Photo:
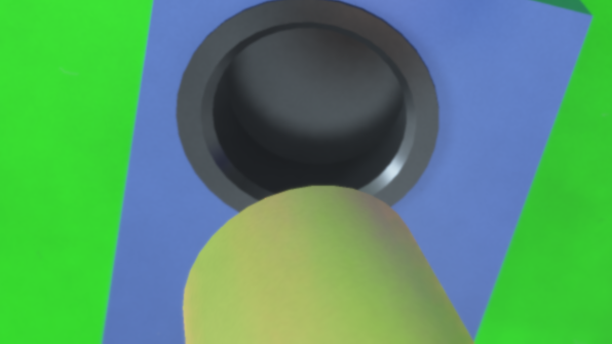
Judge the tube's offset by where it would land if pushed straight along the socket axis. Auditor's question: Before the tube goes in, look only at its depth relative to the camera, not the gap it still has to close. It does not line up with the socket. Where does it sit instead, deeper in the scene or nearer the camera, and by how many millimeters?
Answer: Deeper in the scene, 6.3 mm
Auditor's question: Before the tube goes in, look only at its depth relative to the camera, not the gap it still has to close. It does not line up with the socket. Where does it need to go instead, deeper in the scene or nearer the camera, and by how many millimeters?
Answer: Nearer the camera, 6.3 mm
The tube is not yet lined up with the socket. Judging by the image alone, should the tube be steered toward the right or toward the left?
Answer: Toward the left
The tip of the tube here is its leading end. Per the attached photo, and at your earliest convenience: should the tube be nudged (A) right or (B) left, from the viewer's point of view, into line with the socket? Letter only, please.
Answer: B
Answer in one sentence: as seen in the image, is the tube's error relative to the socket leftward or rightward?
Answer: Its error is rightward.
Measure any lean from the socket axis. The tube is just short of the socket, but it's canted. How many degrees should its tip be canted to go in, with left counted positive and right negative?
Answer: -16°
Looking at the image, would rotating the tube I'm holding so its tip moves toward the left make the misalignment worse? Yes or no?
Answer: Yes
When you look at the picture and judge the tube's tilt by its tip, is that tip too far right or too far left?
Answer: The tip is too far left.
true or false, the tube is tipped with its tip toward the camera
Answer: false
